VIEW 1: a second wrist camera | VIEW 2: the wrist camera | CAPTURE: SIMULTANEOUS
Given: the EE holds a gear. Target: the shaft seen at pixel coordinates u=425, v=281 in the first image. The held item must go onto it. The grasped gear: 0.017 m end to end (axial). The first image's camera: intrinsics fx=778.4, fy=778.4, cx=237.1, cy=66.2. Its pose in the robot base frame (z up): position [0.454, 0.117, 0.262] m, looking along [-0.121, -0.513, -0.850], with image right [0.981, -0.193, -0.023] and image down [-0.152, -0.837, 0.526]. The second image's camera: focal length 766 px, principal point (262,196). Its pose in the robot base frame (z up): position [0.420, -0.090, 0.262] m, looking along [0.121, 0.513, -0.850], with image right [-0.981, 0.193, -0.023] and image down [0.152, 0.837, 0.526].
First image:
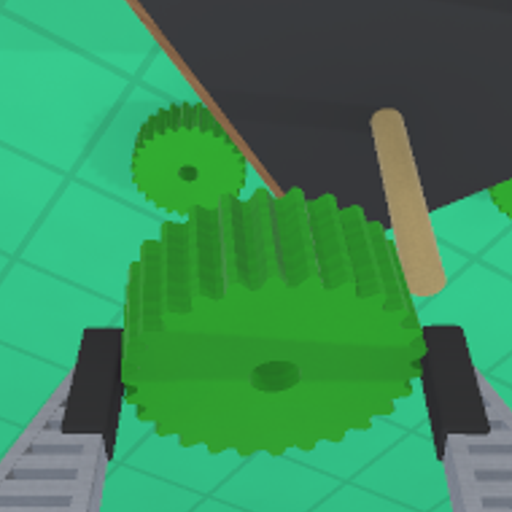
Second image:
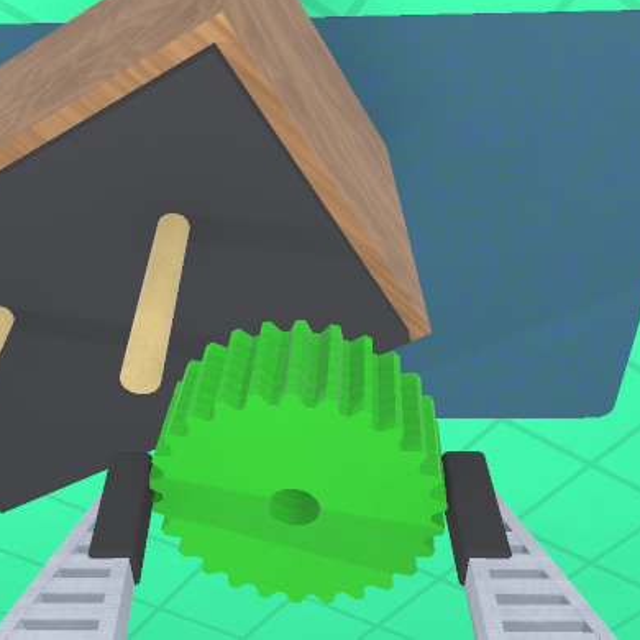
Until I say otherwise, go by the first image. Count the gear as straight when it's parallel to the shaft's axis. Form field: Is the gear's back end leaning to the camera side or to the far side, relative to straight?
The back end leans 5° to the far side.

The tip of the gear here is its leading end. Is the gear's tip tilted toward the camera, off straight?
Yes.
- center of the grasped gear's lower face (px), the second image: (302,427)
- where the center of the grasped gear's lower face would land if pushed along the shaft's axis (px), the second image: (301,401)
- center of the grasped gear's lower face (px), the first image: (263,286)
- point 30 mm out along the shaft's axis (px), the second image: (108,526)
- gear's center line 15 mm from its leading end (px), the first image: (273,363)
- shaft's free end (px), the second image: (140,379)
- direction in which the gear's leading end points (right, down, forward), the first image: [-0.08, -0.58, 0.81]
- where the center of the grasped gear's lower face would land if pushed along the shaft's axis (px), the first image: (263,259)
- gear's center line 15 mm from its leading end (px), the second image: (295,495)

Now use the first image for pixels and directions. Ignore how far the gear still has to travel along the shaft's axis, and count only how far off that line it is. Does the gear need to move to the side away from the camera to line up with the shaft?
Yes

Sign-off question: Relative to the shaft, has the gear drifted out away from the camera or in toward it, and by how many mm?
In toward the camera, 10 mm
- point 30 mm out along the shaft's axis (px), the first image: (461,434)

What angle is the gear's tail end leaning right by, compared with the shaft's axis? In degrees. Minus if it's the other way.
5
